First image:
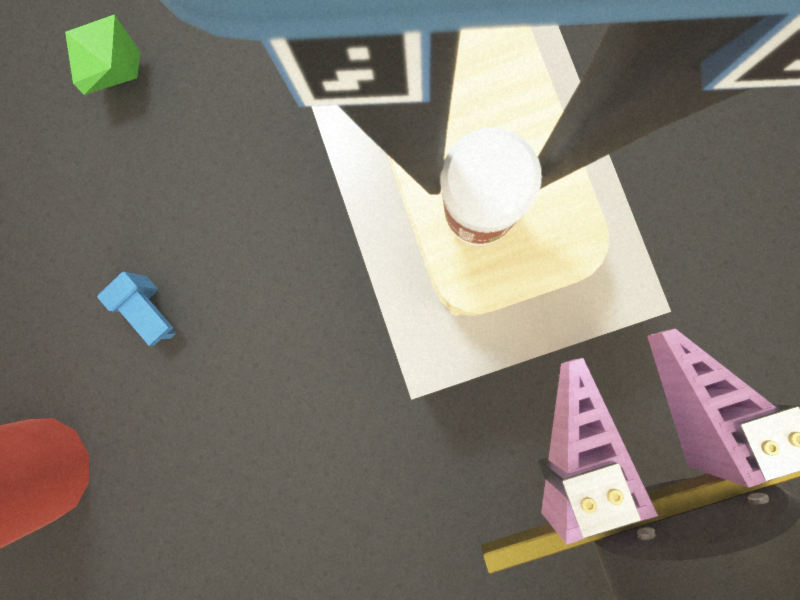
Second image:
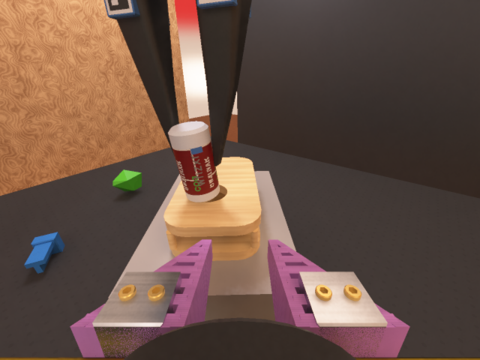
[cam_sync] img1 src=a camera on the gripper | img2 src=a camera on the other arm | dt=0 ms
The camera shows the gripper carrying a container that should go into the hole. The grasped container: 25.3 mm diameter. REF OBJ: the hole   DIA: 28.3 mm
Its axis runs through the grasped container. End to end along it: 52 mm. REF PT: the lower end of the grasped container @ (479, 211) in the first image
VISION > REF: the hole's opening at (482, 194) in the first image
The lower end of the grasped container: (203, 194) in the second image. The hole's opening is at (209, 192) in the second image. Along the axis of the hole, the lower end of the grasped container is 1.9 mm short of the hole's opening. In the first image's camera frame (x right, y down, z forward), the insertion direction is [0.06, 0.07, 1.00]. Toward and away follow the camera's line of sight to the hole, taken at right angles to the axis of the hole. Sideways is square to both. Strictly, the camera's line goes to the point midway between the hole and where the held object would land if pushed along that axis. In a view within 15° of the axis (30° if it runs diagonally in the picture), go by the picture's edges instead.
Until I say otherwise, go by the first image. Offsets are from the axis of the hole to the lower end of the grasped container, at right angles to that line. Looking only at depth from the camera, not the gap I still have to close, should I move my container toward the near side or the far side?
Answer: Toward the far side.
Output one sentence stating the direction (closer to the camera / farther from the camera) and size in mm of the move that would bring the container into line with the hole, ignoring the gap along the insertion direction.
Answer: Move it 6.6 mm farther from the camera.
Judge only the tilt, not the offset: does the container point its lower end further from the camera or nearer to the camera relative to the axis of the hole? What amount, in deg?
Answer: Further, 6°
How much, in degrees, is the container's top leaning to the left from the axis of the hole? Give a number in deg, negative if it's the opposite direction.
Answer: 1
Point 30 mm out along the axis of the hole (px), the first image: (495, 165)
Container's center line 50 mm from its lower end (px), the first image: (490, 178)
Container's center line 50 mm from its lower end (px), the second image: (188, 129)
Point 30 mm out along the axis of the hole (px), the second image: (206, 156)
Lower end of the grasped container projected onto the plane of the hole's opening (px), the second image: (203, 196)
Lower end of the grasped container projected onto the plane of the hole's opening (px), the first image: (479, 212)
